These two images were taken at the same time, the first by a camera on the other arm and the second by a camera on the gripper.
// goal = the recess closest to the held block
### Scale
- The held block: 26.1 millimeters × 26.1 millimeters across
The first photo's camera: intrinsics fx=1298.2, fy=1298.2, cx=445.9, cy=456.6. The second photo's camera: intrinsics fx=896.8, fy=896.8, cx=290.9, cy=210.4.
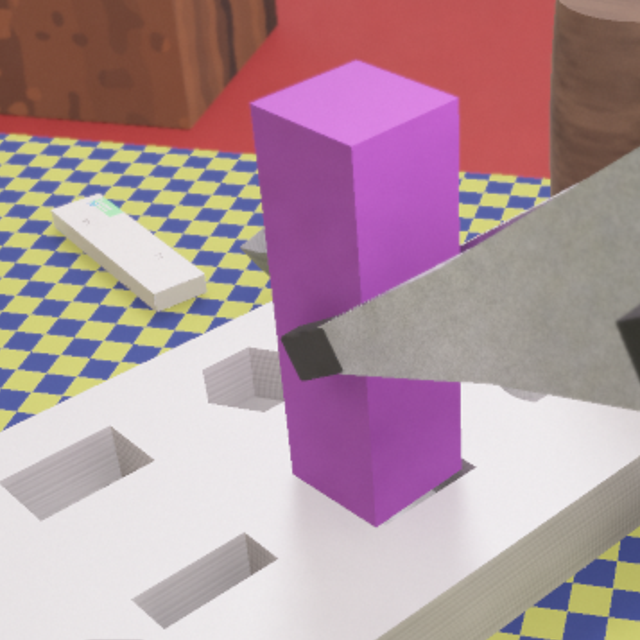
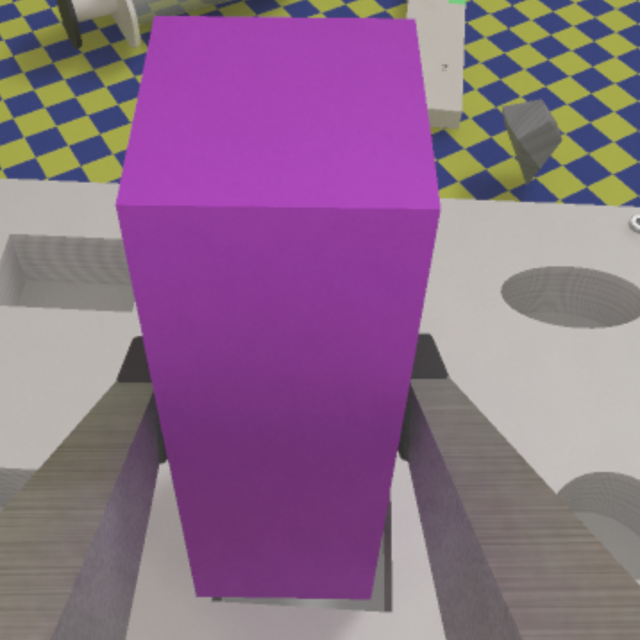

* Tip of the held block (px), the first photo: (377, 471)
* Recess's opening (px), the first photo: (389, 467)
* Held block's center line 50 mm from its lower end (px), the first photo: (364, 272)
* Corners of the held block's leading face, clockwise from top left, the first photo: (292, 474), (377, 420), (461, 469), (376, 528)
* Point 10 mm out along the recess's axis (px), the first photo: (387, 431)
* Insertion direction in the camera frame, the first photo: [0.01, 0.78, 0.63]
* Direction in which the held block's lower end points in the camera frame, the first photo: [0.01, 0.78, 0.63]
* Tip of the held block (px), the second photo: (285, 514)
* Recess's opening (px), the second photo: (306, 519)
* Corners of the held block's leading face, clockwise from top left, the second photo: (209, 439), (363, 441), (370, 599), (196, 596)
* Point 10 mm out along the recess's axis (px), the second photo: (307, 490)
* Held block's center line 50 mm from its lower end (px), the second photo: (283, 330)
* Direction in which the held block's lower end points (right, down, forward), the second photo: [0.00, 0.68, 0.73]
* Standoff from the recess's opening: 0.001 m
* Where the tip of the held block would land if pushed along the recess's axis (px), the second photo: (285, 515)
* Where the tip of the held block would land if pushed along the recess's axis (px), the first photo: (377, 473)
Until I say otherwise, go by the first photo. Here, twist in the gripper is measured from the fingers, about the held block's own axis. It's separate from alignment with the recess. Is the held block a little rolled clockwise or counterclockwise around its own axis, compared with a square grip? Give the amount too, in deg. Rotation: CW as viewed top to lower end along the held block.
Clockwise, 2 degrees
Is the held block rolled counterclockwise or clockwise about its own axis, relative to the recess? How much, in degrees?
Counterclockwise, 3 degrees
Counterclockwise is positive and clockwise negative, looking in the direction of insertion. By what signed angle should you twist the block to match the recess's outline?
-3°
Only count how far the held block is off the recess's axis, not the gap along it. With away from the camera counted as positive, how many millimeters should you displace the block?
2 mm
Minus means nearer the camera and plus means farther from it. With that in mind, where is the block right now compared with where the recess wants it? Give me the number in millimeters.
-2 mm
